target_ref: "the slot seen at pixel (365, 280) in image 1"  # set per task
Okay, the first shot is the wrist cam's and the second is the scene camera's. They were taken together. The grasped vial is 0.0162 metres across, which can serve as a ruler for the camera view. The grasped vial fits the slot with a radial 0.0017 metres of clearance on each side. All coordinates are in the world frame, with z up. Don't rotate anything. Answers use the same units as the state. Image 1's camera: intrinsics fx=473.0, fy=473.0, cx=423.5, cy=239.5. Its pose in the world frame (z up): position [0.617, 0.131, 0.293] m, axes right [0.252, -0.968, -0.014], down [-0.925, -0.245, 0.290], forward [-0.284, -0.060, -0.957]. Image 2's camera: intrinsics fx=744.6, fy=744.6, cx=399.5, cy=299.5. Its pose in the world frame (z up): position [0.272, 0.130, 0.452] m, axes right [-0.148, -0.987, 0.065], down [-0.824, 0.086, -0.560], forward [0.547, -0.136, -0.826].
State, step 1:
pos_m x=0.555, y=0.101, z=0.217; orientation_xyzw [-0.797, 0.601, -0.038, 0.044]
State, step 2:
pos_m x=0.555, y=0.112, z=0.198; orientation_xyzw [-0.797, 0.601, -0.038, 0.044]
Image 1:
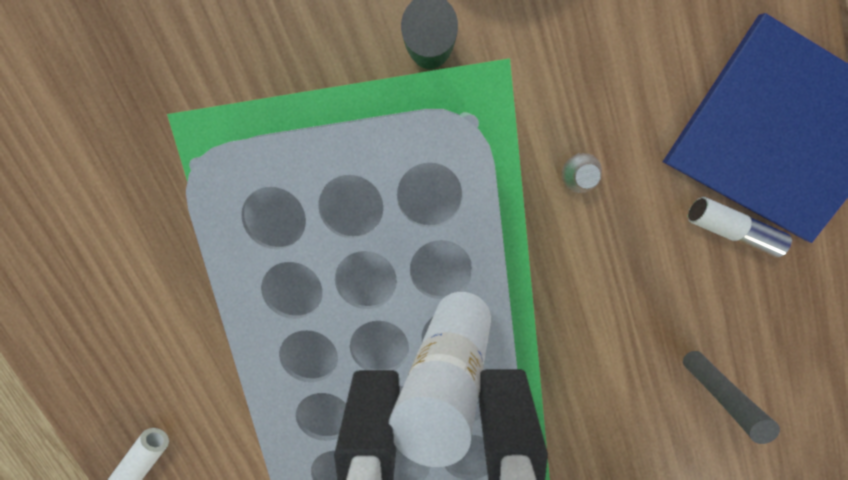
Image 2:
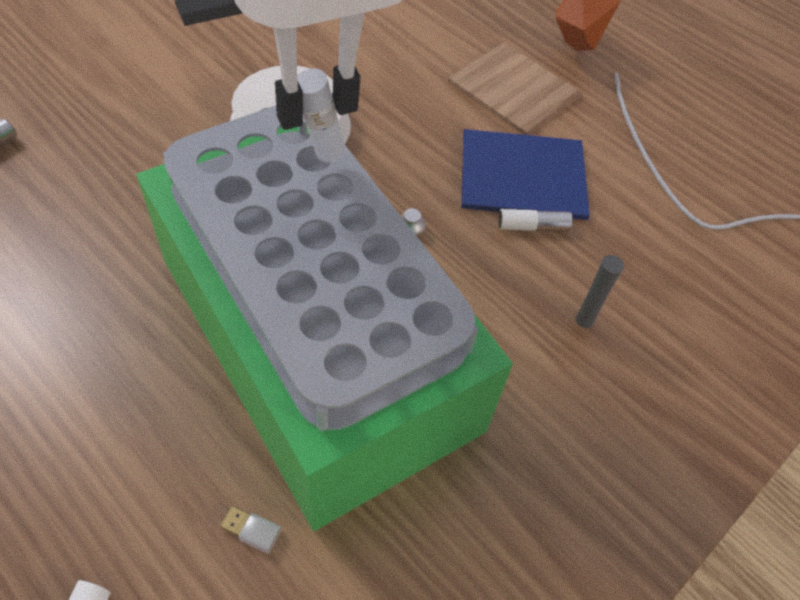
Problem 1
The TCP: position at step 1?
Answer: x=0.555, y=0.101, z=0.217
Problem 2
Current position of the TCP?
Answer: x=0.555, y=0.112, z=0.198
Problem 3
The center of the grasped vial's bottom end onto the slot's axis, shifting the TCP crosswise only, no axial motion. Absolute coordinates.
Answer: x=0.553, y=0.143, z=0.198
